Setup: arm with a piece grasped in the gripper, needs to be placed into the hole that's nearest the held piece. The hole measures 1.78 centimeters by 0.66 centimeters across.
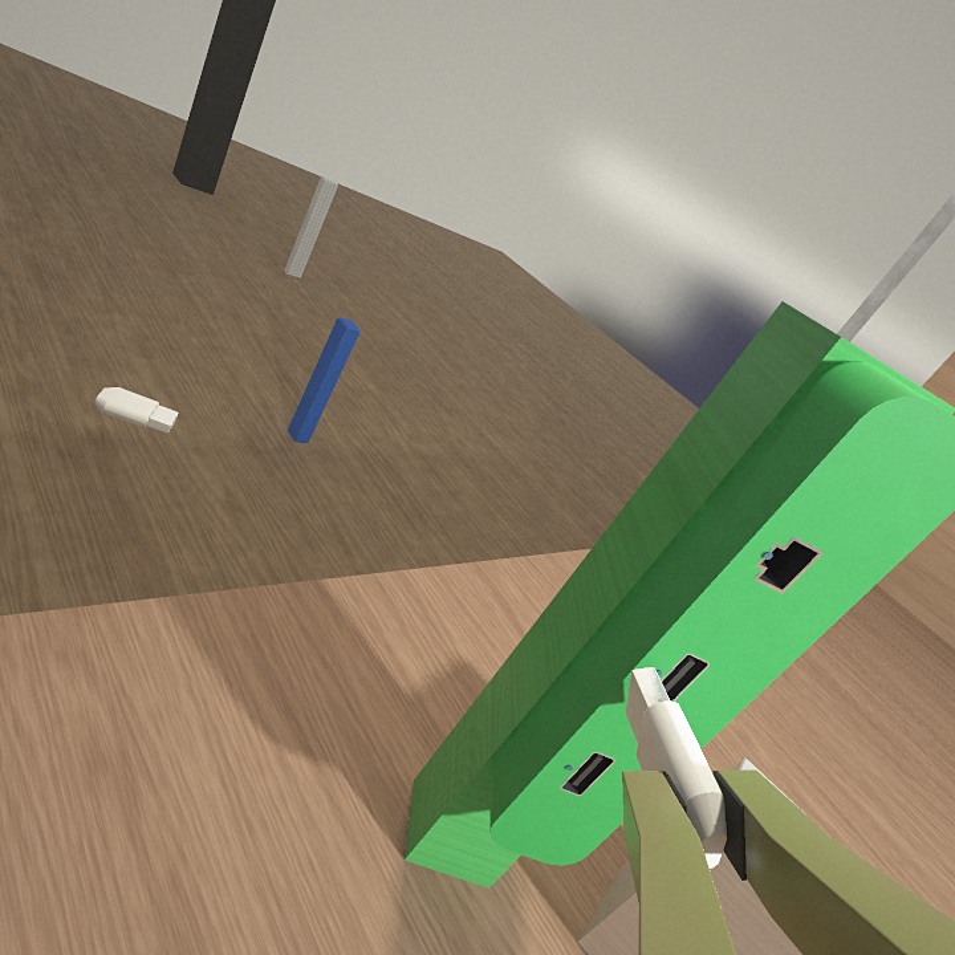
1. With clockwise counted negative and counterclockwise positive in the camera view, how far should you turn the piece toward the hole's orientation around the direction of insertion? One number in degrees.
-31°
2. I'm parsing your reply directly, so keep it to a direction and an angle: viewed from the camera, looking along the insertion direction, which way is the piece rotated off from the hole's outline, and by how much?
counterclockwise 31°
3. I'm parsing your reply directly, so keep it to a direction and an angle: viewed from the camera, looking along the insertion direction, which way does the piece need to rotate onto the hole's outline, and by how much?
clockwise 31°
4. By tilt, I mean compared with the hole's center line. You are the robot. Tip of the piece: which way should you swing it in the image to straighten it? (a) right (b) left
a
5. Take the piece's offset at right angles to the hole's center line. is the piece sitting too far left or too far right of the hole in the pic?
too far left
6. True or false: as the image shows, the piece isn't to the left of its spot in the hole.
False
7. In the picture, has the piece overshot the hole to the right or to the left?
It has overshot to the left.
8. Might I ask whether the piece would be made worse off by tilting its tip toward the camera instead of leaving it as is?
Yes
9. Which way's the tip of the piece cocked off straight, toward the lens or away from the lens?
Toward
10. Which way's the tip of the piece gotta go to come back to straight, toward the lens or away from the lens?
Away
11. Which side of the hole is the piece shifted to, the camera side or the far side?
The camera side, 5 mm.
